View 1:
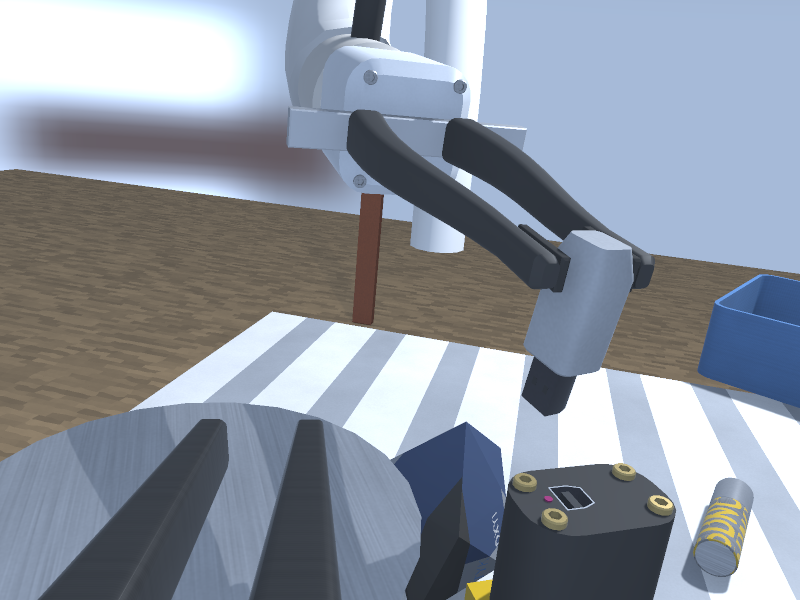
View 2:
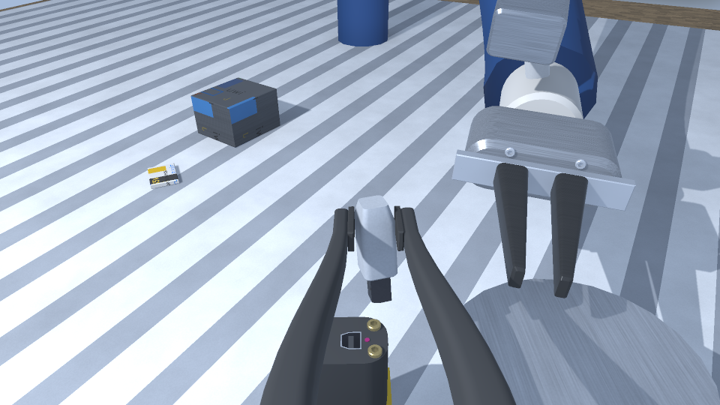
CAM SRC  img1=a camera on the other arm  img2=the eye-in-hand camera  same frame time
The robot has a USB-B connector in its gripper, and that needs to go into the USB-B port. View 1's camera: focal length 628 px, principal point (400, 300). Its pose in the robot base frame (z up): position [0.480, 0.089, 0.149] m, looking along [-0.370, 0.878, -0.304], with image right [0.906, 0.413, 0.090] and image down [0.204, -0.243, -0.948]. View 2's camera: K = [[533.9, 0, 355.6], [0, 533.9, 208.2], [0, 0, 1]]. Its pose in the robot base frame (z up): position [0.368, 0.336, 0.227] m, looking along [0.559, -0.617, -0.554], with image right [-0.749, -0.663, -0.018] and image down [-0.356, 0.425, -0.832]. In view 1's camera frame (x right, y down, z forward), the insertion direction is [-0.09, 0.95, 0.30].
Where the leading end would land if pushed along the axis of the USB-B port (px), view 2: (379, 342)
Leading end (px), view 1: (544, 404)
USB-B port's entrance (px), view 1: (572, 496)
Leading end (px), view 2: (379, 297)

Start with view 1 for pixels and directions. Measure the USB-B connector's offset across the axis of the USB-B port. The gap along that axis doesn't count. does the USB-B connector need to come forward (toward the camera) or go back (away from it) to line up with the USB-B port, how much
back, 6 mm

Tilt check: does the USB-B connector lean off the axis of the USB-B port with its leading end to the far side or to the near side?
Far side

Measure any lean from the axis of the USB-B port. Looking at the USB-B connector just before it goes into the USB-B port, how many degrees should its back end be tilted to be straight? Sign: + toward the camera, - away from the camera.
-5°
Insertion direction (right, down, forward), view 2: [0.02, 0.83, 0.55]

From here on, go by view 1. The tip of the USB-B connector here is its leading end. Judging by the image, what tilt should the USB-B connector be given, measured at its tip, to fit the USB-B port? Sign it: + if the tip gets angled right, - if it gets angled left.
8°
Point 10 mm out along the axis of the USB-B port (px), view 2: (350, 322)
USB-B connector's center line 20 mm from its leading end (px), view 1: (571, 325)

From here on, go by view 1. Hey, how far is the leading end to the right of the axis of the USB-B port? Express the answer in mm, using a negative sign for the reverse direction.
-10
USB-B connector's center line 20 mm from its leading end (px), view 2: (376, 250)
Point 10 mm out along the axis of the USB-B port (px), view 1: (580, 460)
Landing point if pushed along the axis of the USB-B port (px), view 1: (527, 498)
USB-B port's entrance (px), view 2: (350, 340)

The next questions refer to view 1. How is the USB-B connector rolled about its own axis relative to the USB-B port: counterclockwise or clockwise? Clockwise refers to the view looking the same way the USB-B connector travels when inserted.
Counterclockwise

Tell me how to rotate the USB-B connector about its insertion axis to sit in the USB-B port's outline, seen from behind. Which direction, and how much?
Clockwise, 14 degrees
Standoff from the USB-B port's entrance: 25 mm

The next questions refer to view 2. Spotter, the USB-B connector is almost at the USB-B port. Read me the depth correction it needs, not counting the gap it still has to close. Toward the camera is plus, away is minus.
-1 mm

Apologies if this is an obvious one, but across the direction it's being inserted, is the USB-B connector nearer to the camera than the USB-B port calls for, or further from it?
nearer
